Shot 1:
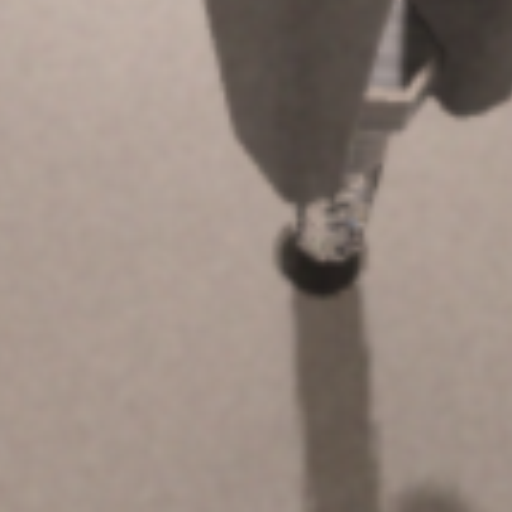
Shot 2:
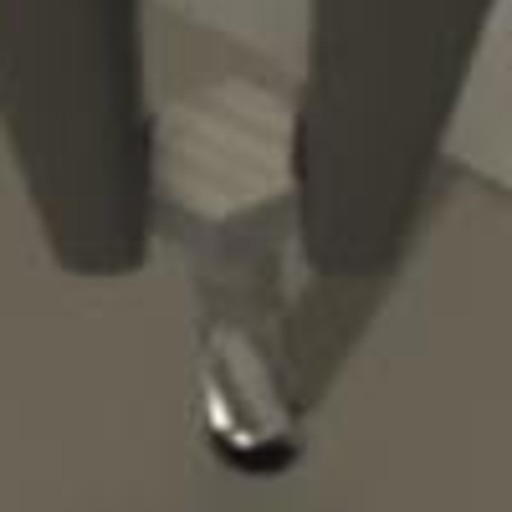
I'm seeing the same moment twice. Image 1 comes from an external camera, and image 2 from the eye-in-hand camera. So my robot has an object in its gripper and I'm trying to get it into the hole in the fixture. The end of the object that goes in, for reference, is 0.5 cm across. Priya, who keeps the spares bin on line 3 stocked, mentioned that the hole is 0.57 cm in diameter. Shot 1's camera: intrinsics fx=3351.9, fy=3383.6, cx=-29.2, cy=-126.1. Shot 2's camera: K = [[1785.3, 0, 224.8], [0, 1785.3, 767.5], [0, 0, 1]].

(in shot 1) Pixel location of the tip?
(327, 231)

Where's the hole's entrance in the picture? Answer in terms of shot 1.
(320, 255)

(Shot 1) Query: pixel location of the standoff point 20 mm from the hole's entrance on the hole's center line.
(336, 92)

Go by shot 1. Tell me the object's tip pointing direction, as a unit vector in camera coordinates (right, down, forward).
[-0.05, 0.61, 0.79]

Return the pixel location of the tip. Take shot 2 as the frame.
(251, 411)

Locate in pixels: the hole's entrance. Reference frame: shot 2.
(260, 429)

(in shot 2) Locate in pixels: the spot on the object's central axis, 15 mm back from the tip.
(233, 242)

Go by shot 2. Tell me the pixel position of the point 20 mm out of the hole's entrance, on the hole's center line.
(267, 214)

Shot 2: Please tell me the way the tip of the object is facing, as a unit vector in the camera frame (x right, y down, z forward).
[0.08, 0.41, 0.91]

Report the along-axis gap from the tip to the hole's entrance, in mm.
2.4

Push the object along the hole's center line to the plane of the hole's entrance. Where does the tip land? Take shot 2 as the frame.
(251, 433)

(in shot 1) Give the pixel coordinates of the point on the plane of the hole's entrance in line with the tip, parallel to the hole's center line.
(325, 249)

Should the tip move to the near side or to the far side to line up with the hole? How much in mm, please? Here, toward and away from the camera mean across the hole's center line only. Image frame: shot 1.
0.5 mm to the near side

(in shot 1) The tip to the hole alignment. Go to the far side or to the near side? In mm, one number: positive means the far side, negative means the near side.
-0.5

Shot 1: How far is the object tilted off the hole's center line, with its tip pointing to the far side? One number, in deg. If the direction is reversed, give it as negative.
-1

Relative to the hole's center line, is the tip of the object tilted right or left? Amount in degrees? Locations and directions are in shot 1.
5° left
